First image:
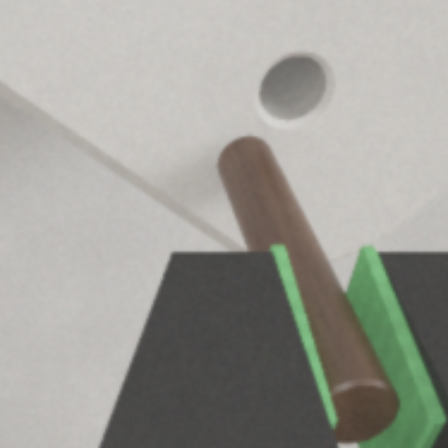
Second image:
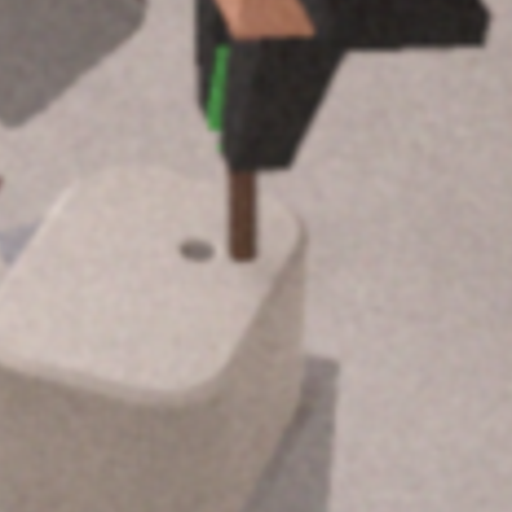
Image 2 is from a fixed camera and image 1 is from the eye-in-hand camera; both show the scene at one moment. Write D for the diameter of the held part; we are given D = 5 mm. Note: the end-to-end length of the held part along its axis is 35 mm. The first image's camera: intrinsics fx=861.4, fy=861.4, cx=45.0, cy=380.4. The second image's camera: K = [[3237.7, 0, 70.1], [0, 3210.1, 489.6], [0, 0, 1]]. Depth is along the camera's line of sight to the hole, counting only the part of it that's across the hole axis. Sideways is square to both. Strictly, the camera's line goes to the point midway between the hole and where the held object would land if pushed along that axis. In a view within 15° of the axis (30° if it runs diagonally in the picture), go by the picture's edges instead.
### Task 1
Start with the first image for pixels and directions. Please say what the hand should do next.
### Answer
Move the held part 6.1 mm right and 3.7 mm closer to the camera. Then guide it straight in.
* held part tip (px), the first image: [244, 161]
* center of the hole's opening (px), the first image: [294, 91]
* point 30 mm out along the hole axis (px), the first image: [404, 293]
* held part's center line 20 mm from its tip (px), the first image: [296, 278]
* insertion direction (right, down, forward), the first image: [0.00, -0.65, 0.76]
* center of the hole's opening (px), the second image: [199, 248]
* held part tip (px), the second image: [243, 254]
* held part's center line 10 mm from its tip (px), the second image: [242, 204]
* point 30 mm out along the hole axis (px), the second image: [203, 95]
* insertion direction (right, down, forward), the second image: [0.00, 0.74, 0.67]
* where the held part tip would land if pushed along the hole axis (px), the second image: [243, 255]
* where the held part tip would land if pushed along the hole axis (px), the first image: [244, 160]

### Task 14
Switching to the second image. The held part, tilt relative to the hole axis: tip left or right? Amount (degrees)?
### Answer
2.4 deg right
